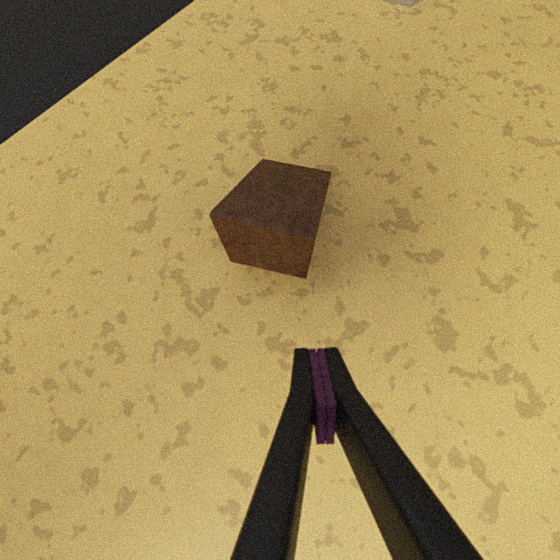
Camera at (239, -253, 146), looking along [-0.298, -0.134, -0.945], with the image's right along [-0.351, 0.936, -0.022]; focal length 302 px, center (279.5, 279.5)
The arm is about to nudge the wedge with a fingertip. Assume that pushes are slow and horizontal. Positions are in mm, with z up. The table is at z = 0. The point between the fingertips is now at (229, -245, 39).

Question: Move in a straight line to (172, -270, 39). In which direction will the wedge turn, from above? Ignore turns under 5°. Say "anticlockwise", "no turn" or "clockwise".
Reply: anticlockwise

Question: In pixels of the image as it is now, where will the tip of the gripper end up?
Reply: (303, 205)

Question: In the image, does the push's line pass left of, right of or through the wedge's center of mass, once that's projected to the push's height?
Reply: Right of it

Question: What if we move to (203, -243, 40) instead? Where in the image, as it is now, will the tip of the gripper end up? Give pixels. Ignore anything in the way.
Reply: (344, 296)

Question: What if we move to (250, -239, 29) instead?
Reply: (312, 429)

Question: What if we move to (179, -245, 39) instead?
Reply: (357, 238)

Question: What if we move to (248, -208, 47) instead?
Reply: (423, 475)

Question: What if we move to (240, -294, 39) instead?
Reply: (175, 343)
